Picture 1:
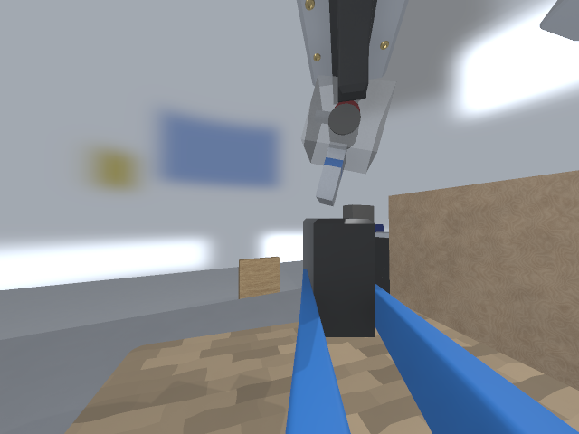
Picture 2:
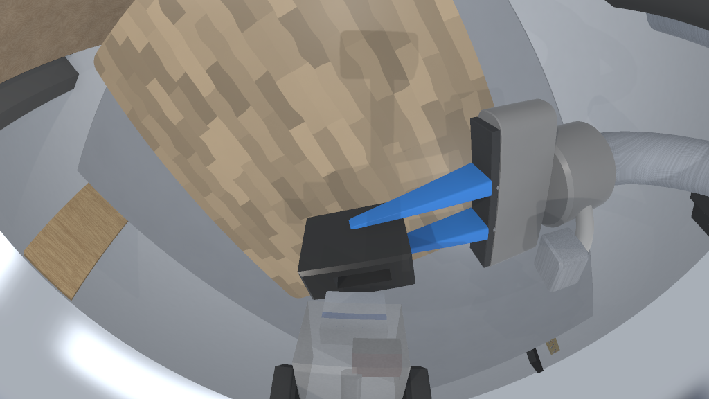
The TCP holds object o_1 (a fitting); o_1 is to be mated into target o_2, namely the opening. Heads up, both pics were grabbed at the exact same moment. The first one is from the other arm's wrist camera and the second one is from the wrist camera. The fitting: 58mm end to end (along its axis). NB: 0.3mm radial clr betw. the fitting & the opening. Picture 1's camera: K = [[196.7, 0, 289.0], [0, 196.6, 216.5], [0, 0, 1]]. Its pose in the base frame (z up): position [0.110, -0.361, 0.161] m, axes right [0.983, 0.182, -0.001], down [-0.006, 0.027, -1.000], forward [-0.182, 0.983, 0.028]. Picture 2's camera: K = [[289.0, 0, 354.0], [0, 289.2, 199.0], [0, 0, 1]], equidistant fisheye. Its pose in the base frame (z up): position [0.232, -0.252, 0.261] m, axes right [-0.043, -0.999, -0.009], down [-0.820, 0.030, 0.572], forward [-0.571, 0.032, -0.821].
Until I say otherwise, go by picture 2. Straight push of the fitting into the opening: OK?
Not yet. Tilt the fitting's back end 2 deg right and 15 deg away from the camera, pivoting on its tip. Roll it 14 deg counterclockwise, as seen from its back end. Move the fitting 4.1 mm right and 4.3 mm towards the camera. Then slide it straight in.
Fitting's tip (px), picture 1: (325, 202)
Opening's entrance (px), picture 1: (333, 218)
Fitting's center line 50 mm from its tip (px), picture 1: (348, 117)
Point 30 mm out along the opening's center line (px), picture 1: (333, 163)
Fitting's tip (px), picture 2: (355, 298)
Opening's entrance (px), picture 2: (362, 279)
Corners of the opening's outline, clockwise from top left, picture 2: (332, 277), (389, 268), (391, 279), (337, 288)
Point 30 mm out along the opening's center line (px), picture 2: (364, 328)
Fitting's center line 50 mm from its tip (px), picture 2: (351, 377)
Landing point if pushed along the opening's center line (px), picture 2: (354, 284)
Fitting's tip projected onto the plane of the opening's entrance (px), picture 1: (325, 218)
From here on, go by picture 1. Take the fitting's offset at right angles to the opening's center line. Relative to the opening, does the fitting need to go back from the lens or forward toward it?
Forward toward the lens, 4.1 mm.
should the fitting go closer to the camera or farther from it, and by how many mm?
closer to the camera, 4.1 mm
